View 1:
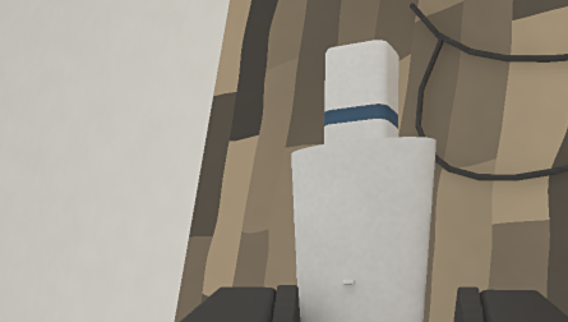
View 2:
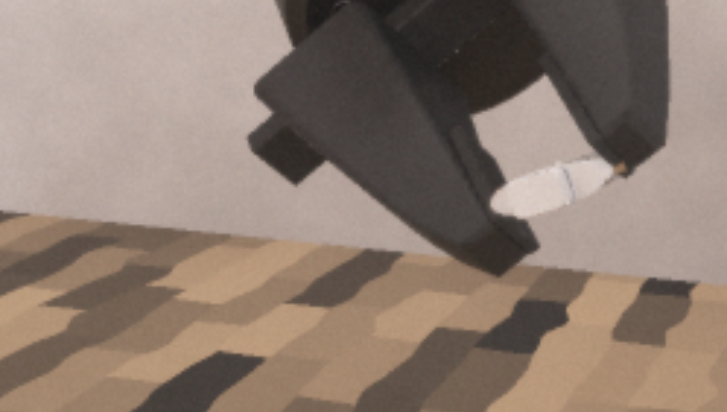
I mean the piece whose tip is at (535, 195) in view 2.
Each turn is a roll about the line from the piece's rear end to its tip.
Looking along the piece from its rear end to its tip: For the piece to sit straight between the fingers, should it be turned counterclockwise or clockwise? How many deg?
22.5° clockwise
